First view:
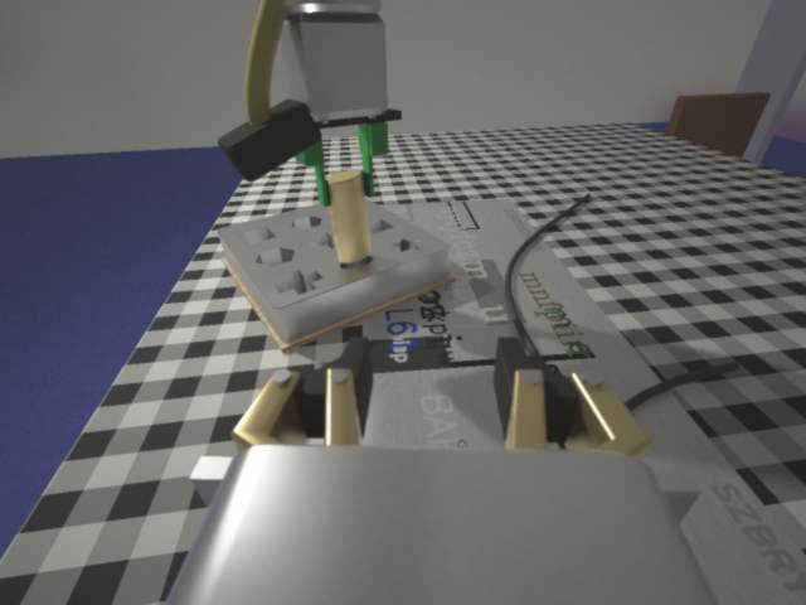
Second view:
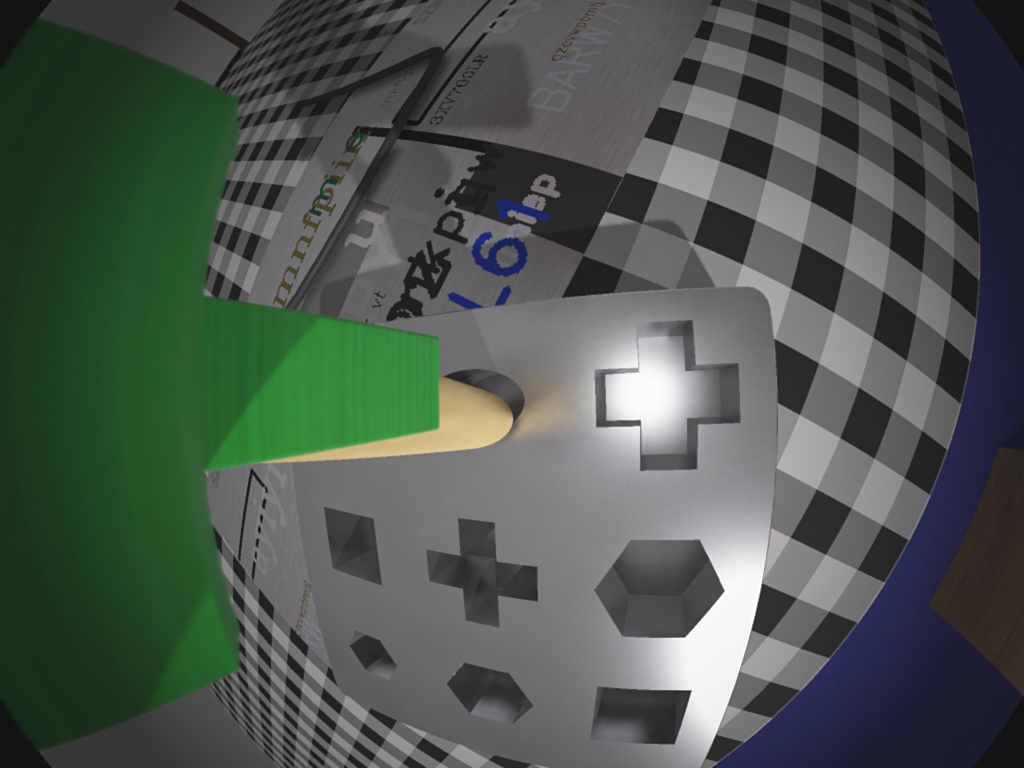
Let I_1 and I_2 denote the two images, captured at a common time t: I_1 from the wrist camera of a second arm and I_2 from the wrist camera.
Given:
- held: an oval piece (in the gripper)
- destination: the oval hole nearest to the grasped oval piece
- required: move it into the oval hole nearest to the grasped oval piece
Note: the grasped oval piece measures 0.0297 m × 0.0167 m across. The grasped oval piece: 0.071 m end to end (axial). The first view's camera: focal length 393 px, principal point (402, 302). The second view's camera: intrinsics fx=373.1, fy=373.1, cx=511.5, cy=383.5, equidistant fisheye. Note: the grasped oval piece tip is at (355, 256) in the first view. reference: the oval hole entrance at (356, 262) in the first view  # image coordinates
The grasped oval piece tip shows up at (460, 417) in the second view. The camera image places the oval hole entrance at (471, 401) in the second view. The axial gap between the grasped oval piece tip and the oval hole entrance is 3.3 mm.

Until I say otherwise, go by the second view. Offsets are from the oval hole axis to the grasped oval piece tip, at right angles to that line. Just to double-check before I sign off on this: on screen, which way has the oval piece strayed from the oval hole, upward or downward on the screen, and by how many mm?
Downward, 4 mm
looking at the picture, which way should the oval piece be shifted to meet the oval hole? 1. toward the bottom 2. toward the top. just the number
2
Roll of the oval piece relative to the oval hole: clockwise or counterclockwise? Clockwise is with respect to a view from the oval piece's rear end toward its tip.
Clockwise
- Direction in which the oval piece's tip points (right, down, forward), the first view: [0.04, 0.74, 0.68]
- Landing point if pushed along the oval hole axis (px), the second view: (466, 417)
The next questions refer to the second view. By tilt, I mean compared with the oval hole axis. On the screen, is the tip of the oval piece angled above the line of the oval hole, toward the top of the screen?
No
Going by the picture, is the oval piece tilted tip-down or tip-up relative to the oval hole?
tip-down
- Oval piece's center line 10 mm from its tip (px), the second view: (444, 416)
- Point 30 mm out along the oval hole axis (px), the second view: (405, 404)
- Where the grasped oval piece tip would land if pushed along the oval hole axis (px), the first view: (355, 259)
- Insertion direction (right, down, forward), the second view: [0.35, 0.03, 0.94]
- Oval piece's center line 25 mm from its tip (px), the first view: (351, 230)
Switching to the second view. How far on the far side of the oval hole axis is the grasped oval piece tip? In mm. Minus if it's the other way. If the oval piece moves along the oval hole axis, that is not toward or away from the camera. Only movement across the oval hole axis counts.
2
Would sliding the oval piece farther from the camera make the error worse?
Yes
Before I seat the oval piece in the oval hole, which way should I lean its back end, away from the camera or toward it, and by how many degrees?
Away from the camera, by 6 degrees.
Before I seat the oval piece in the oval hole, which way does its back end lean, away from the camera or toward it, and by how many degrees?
Toward the camera, by 6 degrees.
